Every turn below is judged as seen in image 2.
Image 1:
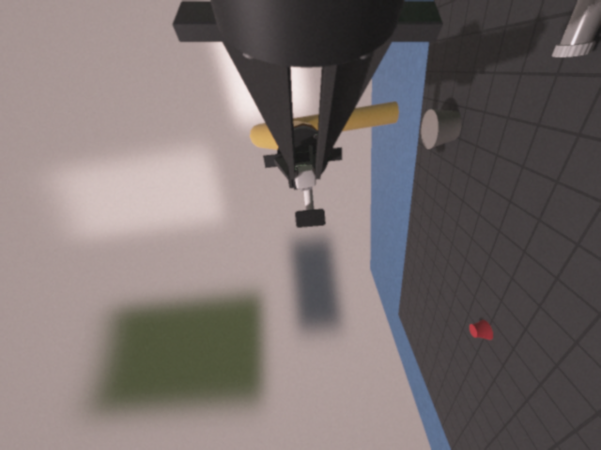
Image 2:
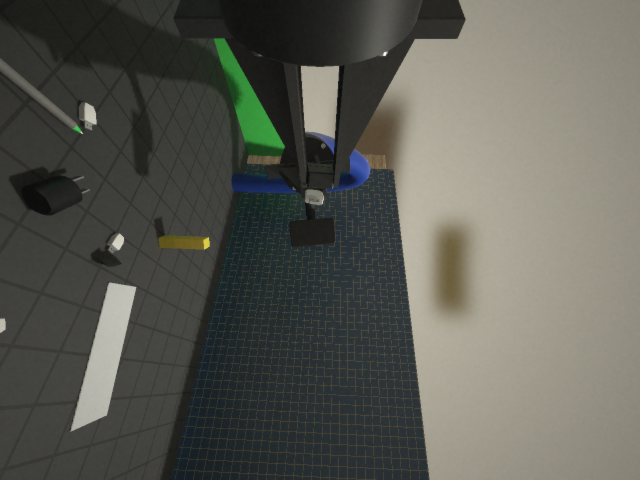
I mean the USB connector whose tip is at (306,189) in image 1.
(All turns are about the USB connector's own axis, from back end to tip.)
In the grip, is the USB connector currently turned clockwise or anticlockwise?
clockwise
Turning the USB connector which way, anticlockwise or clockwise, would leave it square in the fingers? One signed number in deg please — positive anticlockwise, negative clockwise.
12.2
